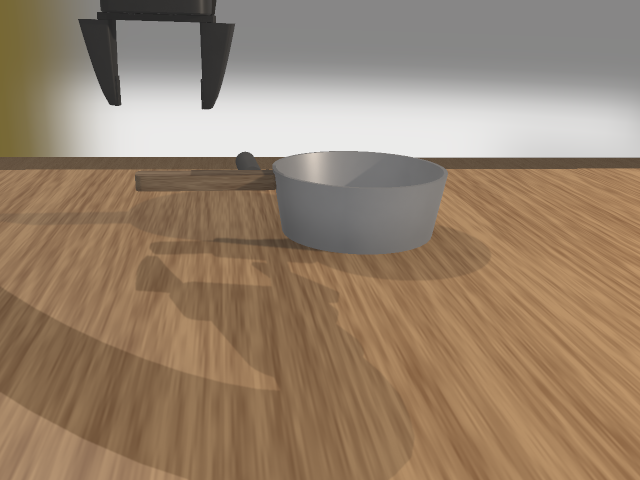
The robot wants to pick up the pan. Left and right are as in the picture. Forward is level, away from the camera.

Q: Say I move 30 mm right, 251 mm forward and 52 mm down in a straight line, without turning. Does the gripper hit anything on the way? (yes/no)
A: no
